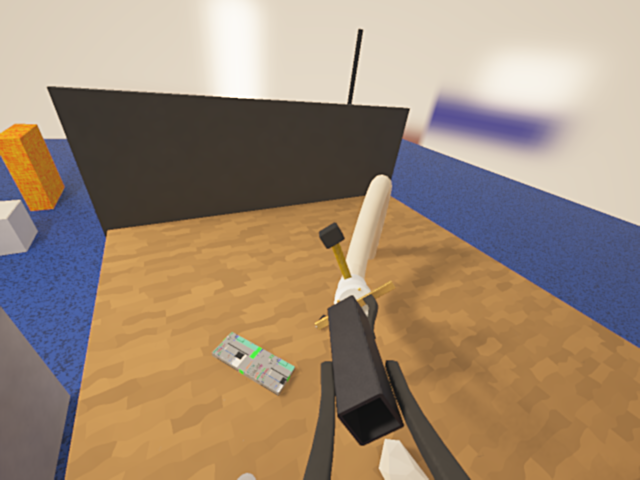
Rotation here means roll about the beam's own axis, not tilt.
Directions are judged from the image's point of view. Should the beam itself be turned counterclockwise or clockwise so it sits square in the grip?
clockwise
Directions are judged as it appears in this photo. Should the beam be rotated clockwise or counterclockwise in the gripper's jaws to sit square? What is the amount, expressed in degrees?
clockwise, 32°
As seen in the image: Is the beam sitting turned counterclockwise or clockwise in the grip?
counterclockwise
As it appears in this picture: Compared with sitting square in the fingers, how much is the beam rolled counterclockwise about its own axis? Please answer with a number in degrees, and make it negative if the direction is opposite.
32
